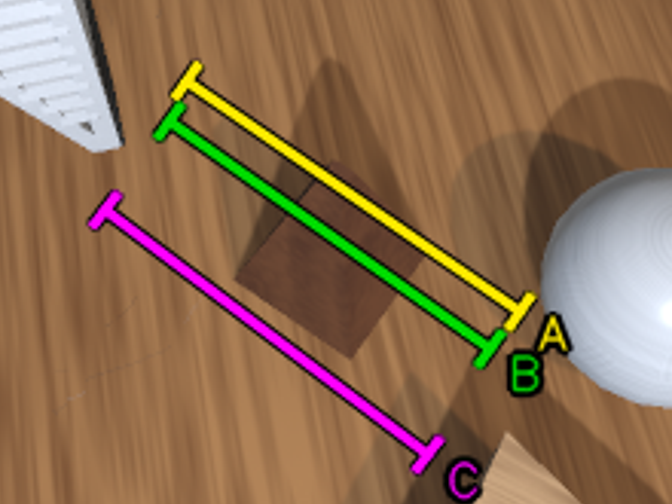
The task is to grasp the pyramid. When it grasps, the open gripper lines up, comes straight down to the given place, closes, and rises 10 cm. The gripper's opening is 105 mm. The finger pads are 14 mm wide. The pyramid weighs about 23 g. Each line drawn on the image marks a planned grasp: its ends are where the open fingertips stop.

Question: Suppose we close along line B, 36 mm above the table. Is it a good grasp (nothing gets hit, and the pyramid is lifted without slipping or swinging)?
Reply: Yes
